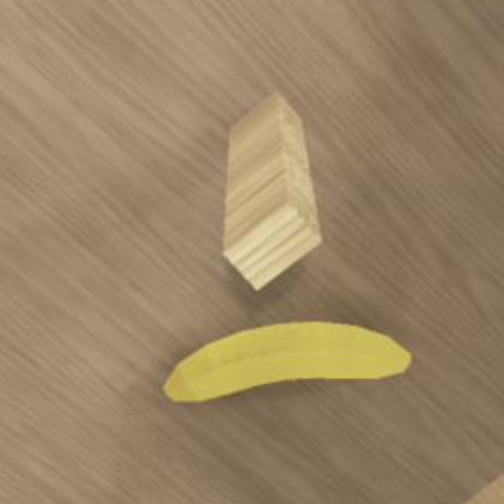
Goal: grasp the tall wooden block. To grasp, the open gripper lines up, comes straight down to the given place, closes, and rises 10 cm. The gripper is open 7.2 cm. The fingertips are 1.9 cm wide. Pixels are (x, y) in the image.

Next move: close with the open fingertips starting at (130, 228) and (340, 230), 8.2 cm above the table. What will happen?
A finger catches its edge, and pushes it aside.
